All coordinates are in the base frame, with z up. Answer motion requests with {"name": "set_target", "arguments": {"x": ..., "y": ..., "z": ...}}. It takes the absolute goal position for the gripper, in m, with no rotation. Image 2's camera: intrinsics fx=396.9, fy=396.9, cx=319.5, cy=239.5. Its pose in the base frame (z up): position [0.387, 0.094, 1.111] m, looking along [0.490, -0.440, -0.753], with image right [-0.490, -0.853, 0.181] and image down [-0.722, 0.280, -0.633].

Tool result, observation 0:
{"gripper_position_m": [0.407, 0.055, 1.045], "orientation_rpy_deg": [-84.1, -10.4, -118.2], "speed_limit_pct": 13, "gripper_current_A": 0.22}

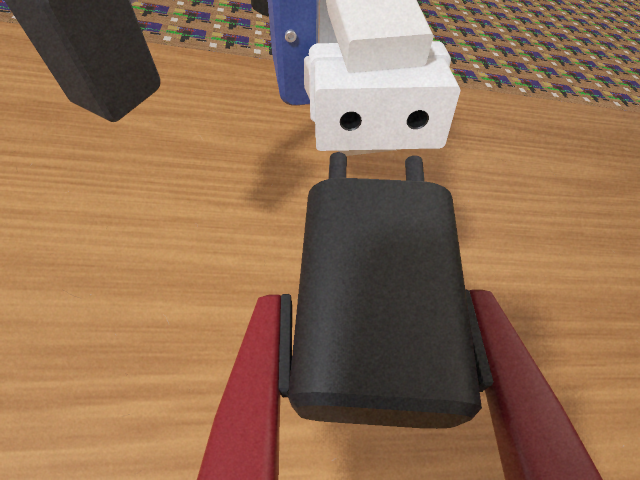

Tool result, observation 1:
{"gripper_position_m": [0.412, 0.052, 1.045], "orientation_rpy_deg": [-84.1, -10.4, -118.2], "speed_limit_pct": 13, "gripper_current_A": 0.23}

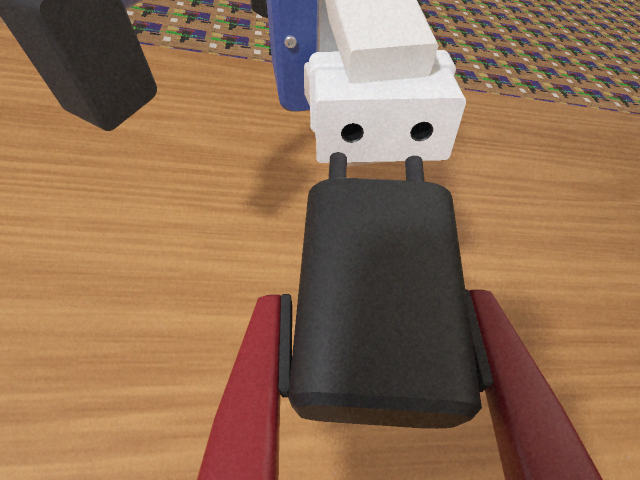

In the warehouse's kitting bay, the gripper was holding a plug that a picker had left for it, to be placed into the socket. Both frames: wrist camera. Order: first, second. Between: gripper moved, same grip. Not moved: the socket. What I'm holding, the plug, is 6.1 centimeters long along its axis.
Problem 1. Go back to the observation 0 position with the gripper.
{"name": "set_target", "arguments": {"x": 0.407, "y": 0.055, "z": 1.045}}
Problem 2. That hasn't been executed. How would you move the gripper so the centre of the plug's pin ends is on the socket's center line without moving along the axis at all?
{"name": "set_target", "arguments": {"x": 0.410, "y": 0.048, "z": 1.046}}
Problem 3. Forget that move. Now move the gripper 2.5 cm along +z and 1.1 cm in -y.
{"name": "set_target", "arguments": {"x": 0.412, "y": 0.041, "z": 1.070}}
